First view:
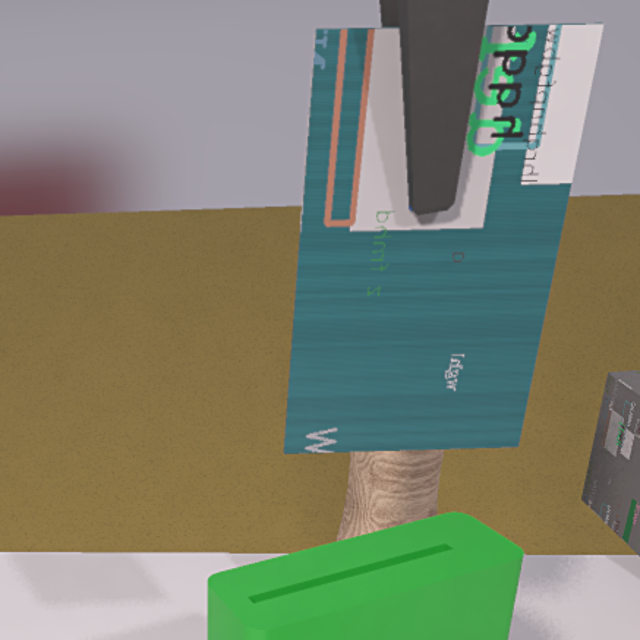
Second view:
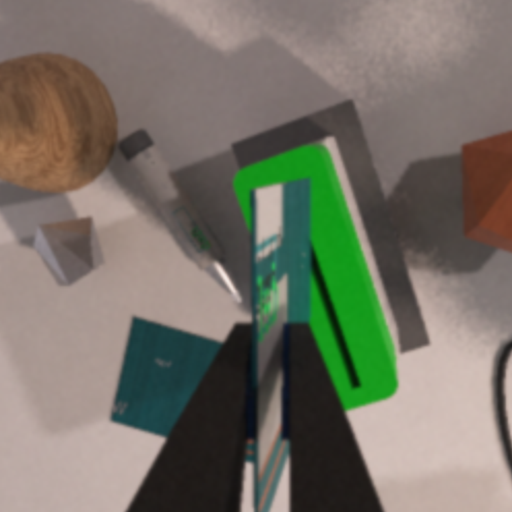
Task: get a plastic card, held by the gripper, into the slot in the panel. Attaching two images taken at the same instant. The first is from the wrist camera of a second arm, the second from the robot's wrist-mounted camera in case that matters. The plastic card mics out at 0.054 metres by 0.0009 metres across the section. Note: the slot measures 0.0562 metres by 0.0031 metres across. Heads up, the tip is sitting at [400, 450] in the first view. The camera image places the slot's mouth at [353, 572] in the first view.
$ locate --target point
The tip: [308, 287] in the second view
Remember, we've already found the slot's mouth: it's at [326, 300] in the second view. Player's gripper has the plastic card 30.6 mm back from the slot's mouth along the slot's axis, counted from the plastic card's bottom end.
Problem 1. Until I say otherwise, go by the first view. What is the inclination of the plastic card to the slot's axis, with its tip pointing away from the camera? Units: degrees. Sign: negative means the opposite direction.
-1

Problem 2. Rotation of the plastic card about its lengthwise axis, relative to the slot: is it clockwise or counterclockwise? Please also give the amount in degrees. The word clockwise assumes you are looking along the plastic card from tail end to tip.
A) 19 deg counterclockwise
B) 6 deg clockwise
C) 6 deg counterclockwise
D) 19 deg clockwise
D

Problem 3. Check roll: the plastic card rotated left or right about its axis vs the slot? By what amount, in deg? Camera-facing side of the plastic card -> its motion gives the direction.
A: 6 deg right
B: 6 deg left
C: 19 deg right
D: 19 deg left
D

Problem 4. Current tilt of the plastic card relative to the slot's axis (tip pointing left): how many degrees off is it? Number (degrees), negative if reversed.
2

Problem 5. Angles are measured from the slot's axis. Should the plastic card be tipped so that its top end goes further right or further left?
left

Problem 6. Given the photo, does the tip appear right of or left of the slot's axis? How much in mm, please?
8.1 mm right

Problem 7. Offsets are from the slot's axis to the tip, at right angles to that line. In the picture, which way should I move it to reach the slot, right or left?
left

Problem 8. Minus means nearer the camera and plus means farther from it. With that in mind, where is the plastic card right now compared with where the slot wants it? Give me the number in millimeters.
+5.5 mm

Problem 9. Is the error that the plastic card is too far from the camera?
Yes
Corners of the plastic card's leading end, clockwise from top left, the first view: [289, 452], [510, 446], [512, 447], [290, 454]
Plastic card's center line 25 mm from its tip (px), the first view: [415, 344]
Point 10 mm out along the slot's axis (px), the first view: [356, 536]
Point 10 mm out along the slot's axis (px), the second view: [324, 307]
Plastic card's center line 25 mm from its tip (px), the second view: [298, 304]
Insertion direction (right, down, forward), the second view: [0.10, -0.27, 0.96]
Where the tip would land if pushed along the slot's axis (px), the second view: [317, 267]
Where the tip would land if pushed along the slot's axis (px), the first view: [389, 563]

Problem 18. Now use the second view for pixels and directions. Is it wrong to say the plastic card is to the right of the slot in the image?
Yes
